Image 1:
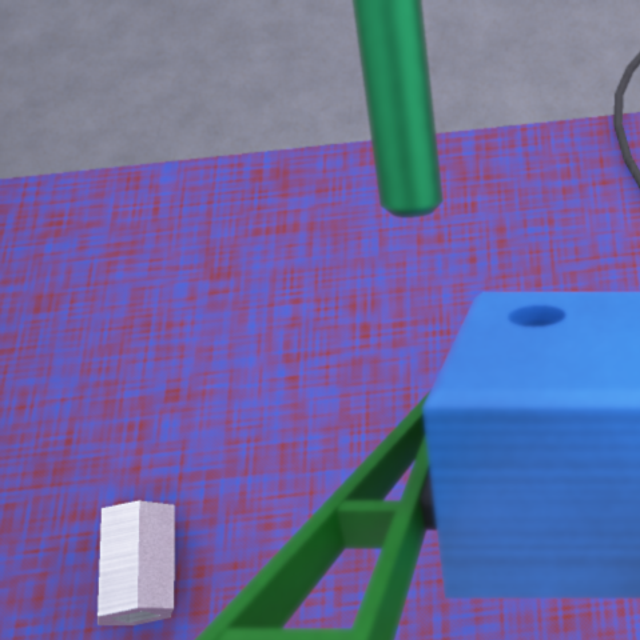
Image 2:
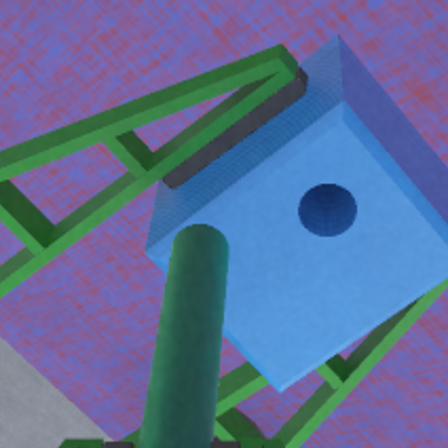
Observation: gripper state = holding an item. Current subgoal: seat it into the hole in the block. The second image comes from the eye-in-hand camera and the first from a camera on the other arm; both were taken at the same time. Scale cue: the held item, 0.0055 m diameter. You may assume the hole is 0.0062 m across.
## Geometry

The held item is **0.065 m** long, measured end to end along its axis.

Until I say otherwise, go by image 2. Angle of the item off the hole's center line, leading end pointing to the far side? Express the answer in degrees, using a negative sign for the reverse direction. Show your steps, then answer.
If it were straight, the item would be seen about 27° from end-on
It's seen about 25° from end-on
Its rear end leans 27 - 25 = 2° to the near side, so its leading end points to the far side
Final answer: 2

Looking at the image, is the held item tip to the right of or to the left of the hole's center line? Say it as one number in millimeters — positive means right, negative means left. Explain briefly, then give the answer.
Leading end at (200, 246), hole at (327, 210)
Gap along the axis ≈ 13.5 mm
Pushed straight in, it lands at (208, 187)
Its miss has a component of 120.3 px left
Scale that way ≈ 9.61 px/mm
Offset = 120.3 / 9.61 = 12.5 mm
Final answer: -12.5

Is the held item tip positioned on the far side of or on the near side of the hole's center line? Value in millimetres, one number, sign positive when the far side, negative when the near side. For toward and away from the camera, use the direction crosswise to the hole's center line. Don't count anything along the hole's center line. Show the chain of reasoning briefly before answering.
Image 2: leading end at (200, 246), hole at (327, 210)
Image 1: leading end at (413, 211), hole at (536, 315)
Let g be the gap along the axis, d the offset away from image 2's camera, and s the offset to the right in image 2
s ≈ -12.5 mm
In image 2 it looks 2.7 mm out along the axis: 0.42 g + 0.9 d + 0.09 s = 2.7
In image 1 it looks 10.0 mm out along the axis: 0.93 g - 0.28 d + 0.25 s = 10.0
Solving: g = 13.5 mm, d = -2.0 mm
Final answer: -2.0
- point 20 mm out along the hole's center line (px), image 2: (332, 302)
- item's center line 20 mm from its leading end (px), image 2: (188, 348)
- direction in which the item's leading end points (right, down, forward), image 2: [0.03, -0.51, 0.86]
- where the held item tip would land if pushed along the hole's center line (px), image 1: (427, 346)
